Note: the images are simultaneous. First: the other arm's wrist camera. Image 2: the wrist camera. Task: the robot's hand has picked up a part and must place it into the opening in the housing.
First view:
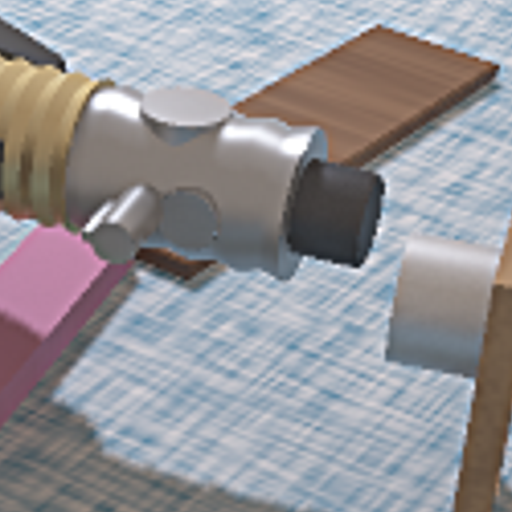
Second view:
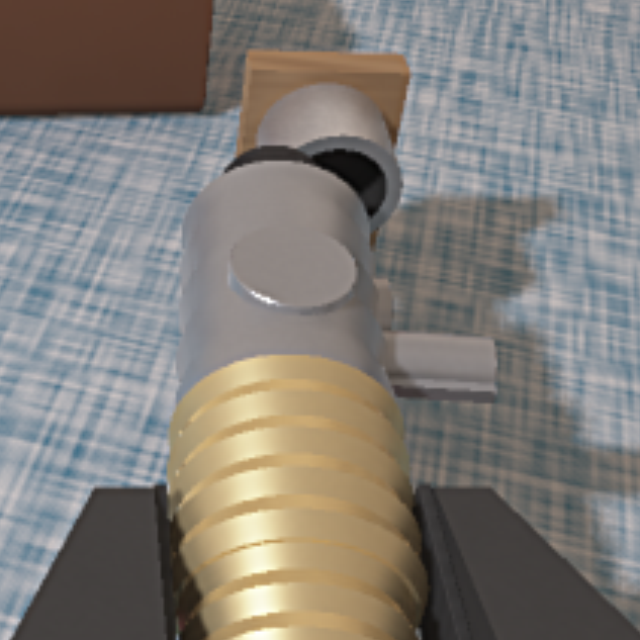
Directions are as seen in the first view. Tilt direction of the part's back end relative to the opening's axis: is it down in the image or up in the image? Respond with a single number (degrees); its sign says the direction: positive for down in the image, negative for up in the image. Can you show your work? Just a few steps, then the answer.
Tip at (370,221)
30 mm back along its center line: (144,169)
If it were straight, that would be at (138,178)
The difference has a component of 10.6 px up in the image
At about 7.85 px/mm, that's 10.6 / 7.85 = 1.4 mm
Its back end leans asin(1.4 / 30) = 3° that way, so its tip points down in the image
Answer: -3
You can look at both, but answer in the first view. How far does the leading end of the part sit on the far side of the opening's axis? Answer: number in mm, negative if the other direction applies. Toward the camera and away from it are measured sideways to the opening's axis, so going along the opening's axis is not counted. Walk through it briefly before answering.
The first view: tip at (370,221), opening at (400,296)
The second view: tip at (272,187), opening at (334,192)
Let g be the gap along the axis, d the offset away from the first view's camera, and s the offset downward in the first view
s ≈ -8.3 mm
In the first view it looks 5.3 mm out along the axis: 1.0 g - 0.08 d = 5.3
In the second view it looks -6.5 mm across the axis (right is positive): -0.98 d + 0.18 s = -6.5
Solving: g = 5.7 mm, d = 5.1 mm
Answer: 5.1
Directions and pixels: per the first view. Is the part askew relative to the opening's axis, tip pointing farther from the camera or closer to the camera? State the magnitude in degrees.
4° closer
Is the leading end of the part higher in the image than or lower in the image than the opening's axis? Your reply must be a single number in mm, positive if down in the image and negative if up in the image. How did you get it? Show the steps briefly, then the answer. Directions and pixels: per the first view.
Tip at (370,221), opening at (400,296)
Gap along the axis ≈ 5.8 mm
Pushed straight in, it lands at (416,230)
Its miss has a component of 68.1 px up in the image
Scale that way ≈ 8.16 px/mm
Offset = 68.1 / 8.16 = 8.3 mm
Answer: -8.3
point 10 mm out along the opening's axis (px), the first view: (319,280)
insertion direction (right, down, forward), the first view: [0.96, 0.20, -0.18]
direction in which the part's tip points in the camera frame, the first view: [0.94, 0.24, -0.24]
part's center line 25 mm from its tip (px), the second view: (280,343)
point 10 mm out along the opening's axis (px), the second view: (347,246)
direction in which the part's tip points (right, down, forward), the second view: [0.04, -0.62, 0.79]
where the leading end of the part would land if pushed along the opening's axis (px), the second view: (266,157)
